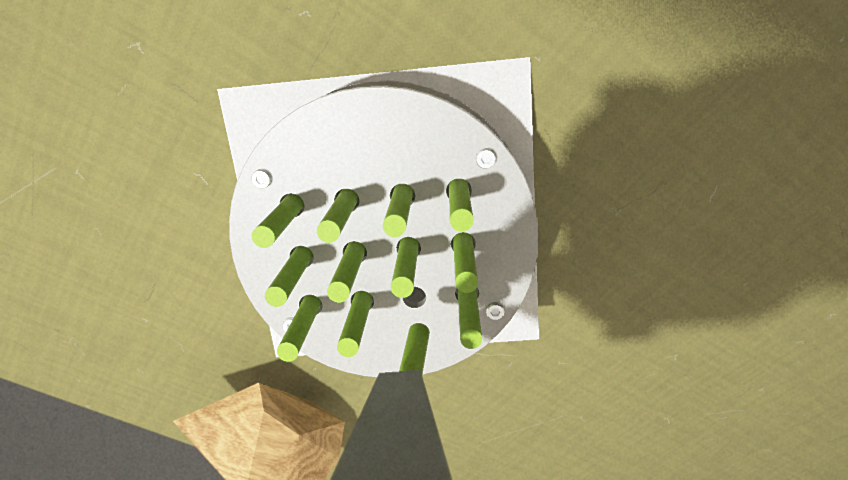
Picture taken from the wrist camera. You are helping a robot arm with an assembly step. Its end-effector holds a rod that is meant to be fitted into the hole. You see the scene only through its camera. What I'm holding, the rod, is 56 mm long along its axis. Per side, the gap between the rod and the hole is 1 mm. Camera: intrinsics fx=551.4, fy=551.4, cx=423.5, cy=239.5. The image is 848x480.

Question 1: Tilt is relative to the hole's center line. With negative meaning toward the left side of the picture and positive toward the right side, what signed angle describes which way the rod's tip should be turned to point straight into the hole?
-3.7°
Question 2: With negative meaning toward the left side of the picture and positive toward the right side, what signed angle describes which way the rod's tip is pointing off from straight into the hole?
+3.7°
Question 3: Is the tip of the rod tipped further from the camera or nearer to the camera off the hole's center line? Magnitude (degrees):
nearer, 3.3°
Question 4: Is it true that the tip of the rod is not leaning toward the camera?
No
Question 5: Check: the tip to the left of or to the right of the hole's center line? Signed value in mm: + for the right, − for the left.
+2.9
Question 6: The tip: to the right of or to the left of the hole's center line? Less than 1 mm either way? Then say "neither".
right
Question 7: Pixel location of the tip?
[419, 332]
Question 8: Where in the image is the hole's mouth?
[414, 297]
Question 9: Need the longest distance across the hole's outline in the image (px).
24 px
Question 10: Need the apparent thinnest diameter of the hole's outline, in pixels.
21 px
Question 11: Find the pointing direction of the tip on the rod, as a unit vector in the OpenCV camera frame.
[0.10, -0.39, 0.91]
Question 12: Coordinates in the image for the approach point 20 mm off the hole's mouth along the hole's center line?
[411, 323]
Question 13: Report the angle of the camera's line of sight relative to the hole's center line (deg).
26.3°
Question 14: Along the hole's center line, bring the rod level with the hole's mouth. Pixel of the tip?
[422, 296]
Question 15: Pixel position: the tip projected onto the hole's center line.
[410, 332]
